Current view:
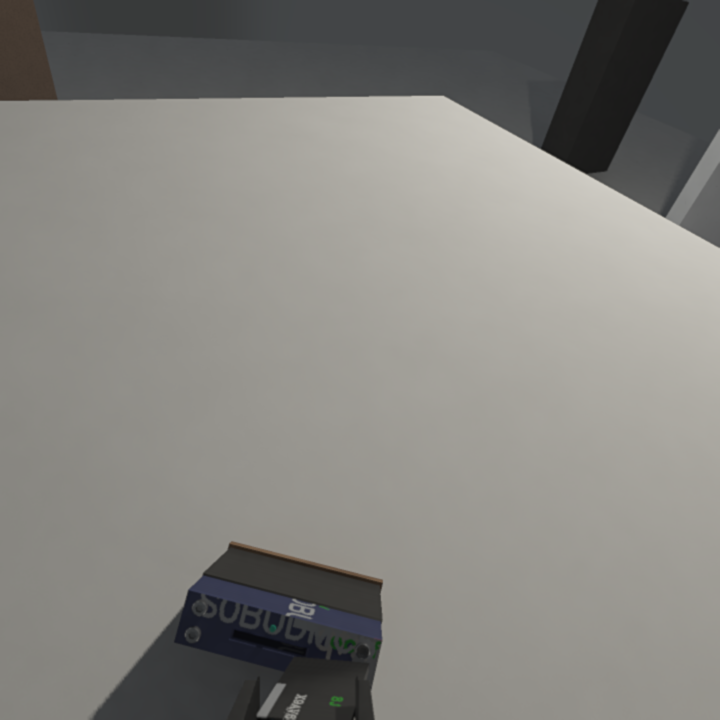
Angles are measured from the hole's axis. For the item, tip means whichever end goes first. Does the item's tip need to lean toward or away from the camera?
It needs to lean away from the camera.
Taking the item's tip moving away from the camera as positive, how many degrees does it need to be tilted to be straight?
3°
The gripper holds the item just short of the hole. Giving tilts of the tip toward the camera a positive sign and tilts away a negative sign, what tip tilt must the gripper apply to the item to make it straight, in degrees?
-3°
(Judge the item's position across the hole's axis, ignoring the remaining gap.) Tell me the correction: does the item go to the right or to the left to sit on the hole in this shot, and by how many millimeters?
To the left, 20.6 millimeters
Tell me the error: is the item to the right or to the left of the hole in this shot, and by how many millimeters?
To the right, 20.6 millimeters
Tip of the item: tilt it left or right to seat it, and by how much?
Left by 9°
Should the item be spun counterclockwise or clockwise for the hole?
Clockwise
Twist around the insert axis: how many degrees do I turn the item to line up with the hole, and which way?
14°, clockwise
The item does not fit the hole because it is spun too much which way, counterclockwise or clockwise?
counterclockwise
